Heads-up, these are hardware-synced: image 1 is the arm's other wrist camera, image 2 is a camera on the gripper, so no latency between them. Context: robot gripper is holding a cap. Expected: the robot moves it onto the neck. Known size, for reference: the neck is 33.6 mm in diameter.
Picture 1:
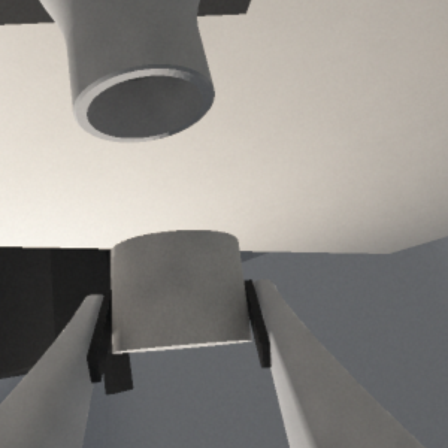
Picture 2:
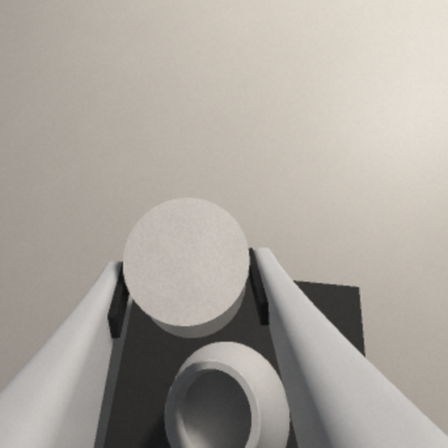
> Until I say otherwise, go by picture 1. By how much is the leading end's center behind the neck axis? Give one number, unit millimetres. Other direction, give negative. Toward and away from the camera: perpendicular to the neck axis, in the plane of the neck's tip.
40
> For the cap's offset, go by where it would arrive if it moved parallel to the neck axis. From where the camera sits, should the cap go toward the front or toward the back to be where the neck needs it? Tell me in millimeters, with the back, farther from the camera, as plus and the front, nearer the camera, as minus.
-40 mm
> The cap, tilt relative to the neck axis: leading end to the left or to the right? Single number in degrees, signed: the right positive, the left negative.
6
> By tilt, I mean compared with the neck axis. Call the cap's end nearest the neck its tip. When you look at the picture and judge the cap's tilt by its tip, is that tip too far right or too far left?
The tip is too far right.
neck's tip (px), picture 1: [146, 110]
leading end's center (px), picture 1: [175, 246]
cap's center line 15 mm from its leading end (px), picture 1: [179, 299]
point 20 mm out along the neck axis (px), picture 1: [159, 188]
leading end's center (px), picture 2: [192, 278]
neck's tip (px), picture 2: [211, 415]
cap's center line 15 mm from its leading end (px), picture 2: [188, 267]
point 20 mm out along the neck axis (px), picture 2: [202, 418]
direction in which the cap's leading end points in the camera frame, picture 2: [0.08, 0.55, 0.83]
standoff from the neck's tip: 24 mm
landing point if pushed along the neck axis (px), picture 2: [202, 292]
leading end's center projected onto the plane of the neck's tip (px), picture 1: [161, 173]
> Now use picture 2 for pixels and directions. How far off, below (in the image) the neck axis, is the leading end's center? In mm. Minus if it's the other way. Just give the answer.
-40
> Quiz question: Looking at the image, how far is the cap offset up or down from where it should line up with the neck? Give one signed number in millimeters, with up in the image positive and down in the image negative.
+40 mm
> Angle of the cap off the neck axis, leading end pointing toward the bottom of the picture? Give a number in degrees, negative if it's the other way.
0
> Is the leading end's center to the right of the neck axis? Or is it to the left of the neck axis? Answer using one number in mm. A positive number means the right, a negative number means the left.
-2
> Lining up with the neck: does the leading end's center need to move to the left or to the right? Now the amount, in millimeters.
2 mm right
